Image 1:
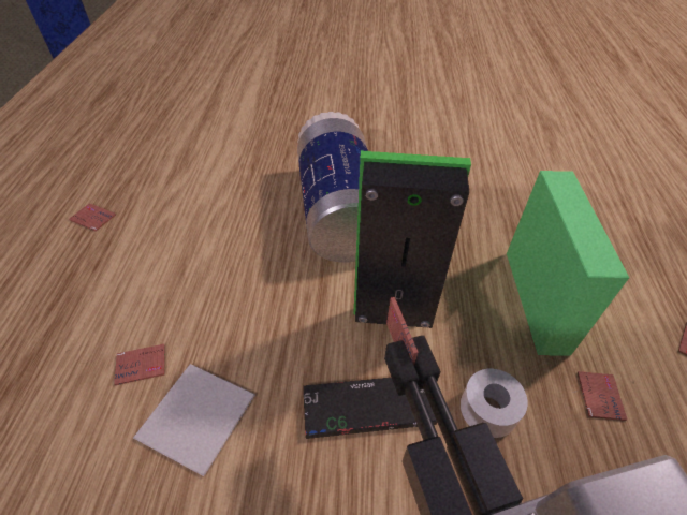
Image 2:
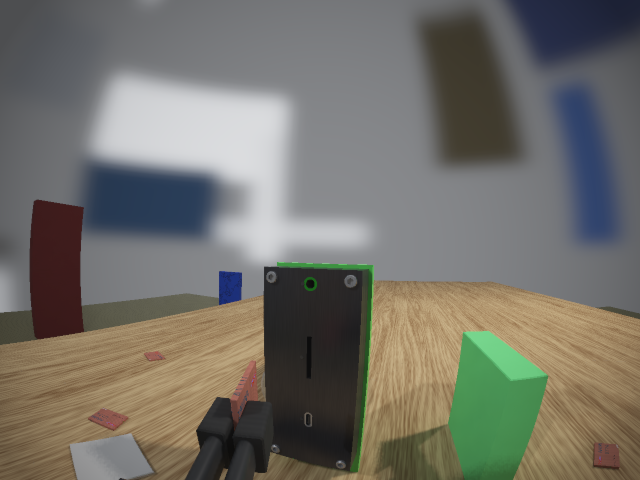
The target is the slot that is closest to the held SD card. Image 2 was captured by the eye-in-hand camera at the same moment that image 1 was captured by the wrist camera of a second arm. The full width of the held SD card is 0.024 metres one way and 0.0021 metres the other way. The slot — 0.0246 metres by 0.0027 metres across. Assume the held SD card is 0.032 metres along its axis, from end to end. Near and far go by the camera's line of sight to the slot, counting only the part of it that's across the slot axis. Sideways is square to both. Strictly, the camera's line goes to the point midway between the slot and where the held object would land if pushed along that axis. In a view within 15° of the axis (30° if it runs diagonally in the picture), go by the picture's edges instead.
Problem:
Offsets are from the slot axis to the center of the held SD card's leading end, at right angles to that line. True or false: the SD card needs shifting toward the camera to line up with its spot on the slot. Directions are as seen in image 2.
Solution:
True

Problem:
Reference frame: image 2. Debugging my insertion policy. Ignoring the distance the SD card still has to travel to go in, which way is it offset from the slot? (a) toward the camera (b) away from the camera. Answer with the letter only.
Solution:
b

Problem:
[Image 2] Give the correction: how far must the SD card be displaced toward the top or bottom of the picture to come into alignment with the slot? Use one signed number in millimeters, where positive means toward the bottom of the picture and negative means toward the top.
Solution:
+5.5 mm

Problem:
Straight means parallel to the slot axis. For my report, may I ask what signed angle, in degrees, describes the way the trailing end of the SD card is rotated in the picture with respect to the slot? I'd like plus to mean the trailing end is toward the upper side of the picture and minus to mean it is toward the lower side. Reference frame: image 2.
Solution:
-16°

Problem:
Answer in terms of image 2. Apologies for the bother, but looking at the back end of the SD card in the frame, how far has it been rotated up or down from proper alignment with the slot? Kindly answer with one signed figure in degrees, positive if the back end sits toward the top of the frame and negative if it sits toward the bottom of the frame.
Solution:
-16°

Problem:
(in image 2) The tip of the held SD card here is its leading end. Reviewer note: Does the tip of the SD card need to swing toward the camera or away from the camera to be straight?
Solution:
The tip needs to swing 14° toward the camera.

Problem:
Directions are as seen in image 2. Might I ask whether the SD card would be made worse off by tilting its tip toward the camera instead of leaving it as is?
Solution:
No

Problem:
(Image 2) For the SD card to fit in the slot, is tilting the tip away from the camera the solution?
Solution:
No
